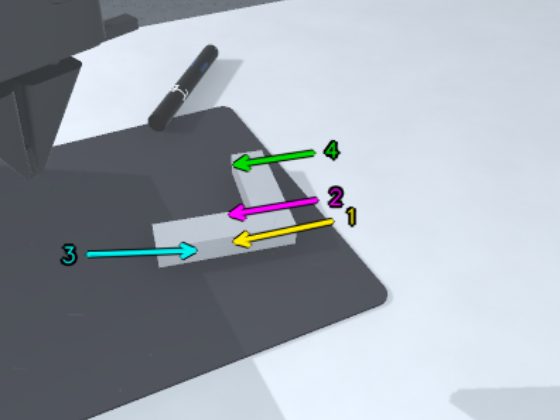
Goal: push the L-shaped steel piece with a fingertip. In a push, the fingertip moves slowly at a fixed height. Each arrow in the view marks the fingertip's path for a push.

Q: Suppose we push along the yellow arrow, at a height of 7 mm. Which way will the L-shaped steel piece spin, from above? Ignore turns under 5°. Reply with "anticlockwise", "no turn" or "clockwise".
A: clockwise
